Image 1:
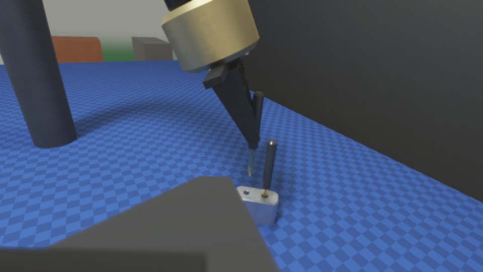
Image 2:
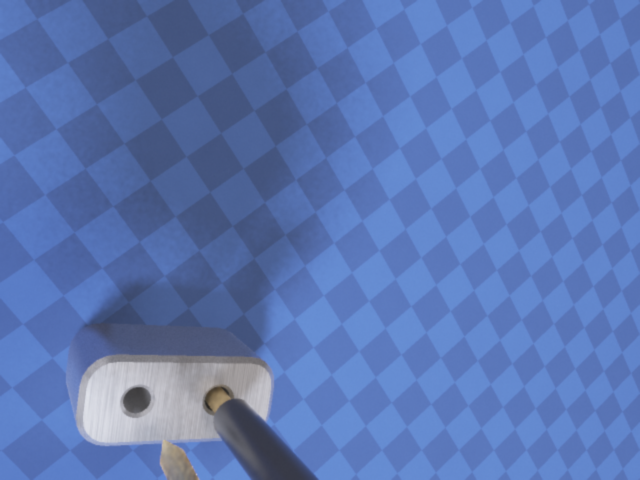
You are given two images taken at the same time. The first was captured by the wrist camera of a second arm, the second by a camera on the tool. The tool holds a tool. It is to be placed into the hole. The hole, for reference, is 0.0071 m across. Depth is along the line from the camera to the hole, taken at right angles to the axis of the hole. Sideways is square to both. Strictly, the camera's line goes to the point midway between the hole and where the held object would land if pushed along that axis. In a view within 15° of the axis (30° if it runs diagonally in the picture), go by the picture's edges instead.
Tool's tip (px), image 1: (249,176)
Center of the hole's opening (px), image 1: (246,192)
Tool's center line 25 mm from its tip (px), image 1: (251,158)
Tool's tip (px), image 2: (164,441)
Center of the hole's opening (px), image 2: (137,401)
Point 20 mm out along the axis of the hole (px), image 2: (153,432)
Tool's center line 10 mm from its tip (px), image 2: (174,462)
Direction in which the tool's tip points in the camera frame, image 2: [-0.44, -0.18, 0.88]
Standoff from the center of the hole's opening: 24 mm
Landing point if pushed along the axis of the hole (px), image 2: (144,402)
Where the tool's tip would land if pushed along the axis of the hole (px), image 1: (247,192)
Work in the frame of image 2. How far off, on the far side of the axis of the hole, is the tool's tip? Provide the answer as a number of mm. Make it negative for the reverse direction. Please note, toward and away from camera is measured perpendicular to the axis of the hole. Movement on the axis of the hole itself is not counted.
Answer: 1
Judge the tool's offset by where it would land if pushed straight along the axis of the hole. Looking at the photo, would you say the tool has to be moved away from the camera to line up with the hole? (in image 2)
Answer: No
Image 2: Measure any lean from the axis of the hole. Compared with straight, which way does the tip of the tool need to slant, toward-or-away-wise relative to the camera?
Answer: Away from the camera
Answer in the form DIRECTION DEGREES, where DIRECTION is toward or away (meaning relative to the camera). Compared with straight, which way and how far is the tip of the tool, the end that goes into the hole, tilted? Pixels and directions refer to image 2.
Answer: toward 2.4
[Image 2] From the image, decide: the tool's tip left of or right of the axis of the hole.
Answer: Right
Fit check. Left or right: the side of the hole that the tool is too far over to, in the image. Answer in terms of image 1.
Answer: Right
